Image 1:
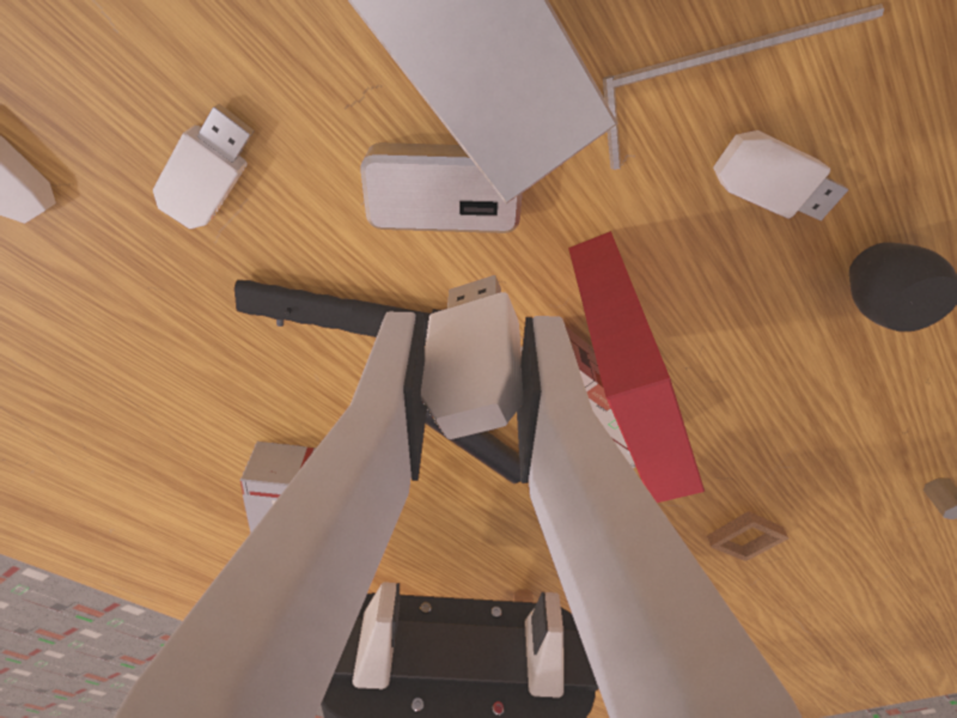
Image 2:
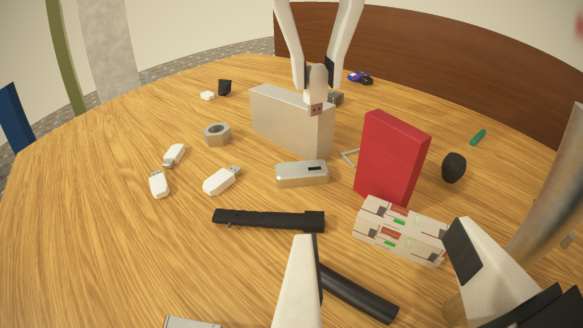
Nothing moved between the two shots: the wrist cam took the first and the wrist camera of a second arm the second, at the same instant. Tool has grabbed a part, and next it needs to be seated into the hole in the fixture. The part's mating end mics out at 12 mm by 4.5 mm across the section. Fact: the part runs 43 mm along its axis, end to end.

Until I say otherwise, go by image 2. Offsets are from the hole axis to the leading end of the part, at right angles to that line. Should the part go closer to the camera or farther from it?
Closer
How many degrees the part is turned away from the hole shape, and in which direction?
22° counterclockwise
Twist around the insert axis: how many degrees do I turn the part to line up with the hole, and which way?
22°, clockwise
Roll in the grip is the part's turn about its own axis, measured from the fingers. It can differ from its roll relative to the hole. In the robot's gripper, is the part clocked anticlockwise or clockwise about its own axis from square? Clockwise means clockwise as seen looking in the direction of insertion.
anticlockwise
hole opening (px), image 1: [478, 208]
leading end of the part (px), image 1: [475, 289]
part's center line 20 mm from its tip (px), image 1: [473, 340]
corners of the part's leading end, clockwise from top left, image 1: [448, 288], [495, 273], [501, 289], [455, 303]
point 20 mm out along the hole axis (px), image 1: [478, 237]
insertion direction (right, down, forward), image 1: [0.01, -0.65, 0.76]
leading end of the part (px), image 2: [315, 114]
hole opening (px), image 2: [314, 168]
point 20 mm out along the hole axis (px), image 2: [315, 151]
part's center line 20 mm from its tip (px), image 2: [315, 92]
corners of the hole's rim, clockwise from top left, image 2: [307, 167], [320, 166], [321, 169], [308, 170]
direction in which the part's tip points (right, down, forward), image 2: [0.02, 0.79, 0.61]
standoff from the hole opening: 54.6 mm
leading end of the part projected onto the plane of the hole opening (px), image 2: [313, 166]
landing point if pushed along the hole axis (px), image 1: [477, 196]
